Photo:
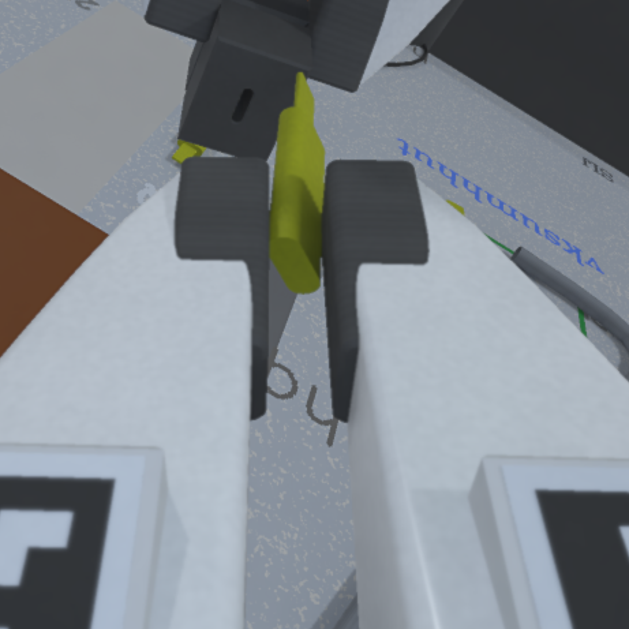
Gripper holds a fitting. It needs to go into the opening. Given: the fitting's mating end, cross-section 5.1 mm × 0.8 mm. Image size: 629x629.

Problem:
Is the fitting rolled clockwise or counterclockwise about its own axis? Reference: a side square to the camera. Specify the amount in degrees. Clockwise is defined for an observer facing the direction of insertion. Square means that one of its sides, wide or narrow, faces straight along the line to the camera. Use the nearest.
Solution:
24 degrees counterclockwise

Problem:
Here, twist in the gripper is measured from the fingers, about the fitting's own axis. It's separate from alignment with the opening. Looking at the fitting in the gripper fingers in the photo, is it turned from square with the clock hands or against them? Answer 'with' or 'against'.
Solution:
against

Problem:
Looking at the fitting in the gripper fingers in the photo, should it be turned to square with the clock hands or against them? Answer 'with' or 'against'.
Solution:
with

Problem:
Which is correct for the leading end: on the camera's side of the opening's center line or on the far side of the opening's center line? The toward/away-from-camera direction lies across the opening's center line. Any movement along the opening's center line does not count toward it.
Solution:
Camera's side

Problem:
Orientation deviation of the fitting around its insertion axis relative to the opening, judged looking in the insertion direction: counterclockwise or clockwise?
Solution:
counterclockwise

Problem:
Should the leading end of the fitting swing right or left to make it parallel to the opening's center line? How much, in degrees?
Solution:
4 degrees left

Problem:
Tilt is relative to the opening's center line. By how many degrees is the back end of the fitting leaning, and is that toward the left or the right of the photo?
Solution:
4°, toward the left.

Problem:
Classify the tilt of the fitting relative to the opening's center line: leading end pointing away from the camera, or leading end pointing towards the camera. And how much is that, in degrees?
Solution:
3 degrees towards

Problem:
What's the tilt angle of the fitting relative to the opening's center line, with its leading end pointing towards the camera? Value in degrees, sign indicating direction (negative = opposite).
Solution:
3
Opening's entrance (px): (242, 106)
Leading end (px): (305, 86)
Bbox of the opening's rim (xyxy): [231, 89, 253, 123]
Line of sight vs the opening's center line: 34 degrees
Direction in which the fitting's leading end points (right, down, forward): [0.09, -0.68, 0.73]
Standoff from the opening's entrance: 1.8 mm
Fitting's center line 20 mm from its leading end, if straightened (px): (311, 184)
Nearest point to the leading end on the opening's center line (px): (242, 113)
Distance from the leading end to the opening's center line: 9.4 mm
